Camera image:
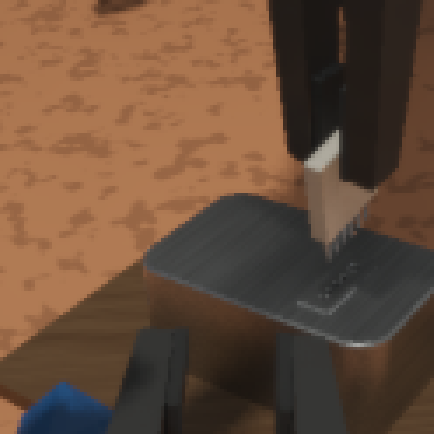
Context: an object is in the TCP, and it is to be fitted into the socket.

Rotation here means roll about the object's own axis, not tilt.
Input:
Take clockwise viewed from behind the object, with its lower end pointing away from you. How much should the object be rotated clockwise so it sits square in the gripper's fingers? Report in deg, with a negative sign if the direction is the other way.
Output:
0
